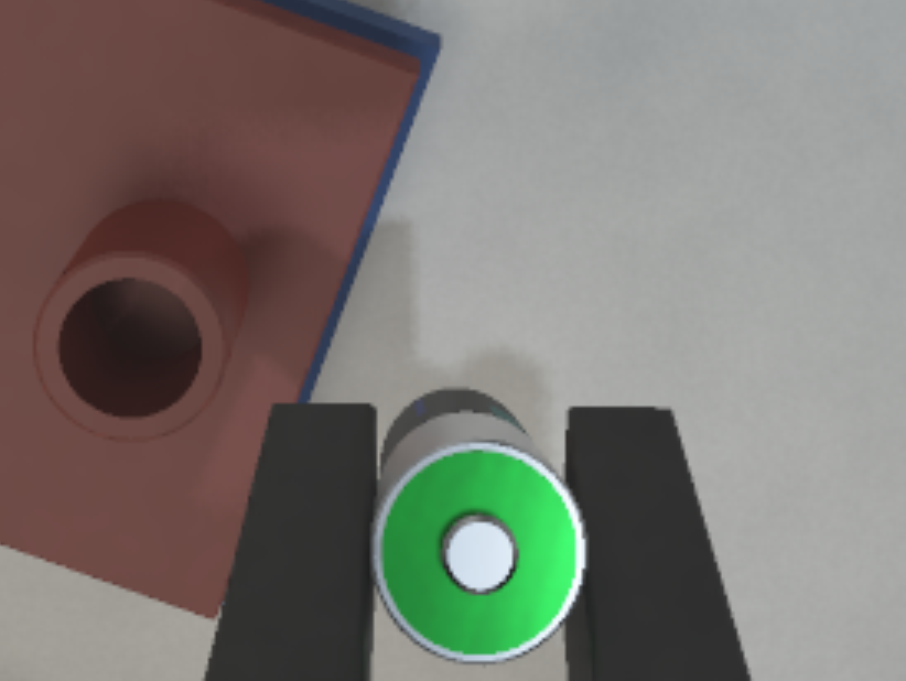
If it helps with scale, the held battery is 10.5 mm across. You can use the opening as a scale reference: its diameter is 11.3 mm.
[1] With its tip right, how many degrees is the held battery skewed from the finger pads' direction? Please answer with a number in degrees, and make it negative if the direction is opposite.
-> -0.5

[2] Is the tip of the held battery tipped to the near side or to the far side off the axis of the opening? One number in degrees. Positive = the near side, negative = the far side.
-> -15.8

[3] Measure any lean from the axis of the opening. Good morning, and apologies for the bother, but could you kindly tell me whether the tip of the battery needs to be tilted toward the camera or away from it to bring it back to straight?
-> Toward

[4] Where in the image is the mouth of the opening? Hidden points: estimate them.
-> (129, 348)

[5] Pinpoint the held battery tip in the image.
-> (455, 465)

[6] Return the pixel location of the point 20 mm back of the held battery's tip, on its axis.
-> (464, 497)

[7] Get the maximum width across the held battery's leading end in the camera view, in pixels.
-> 150 px

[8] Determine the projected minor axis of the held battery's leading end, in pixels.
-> 144 px

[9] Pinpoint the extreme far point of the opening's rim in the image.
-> (114, 416)

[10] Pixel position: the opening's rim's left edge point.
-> (59, 332)

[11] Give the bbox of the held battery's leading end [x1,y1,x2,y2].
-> [383, 390, 528, 540]

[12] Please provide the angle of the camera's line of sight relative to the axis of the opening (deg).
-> 19.9°

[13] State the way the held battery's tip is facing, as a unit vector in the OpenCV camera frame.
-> [-0.02, 0.18, 0.98]

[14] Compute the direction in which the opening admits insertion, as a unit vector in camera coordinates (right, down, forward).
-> [0.00, -0.09, 1.00]

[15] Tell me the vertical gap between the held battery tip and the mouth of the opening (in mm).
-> 19 mm

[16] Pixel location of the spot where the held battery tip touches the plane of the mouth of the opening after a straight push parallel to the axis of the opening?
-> (454, 375)
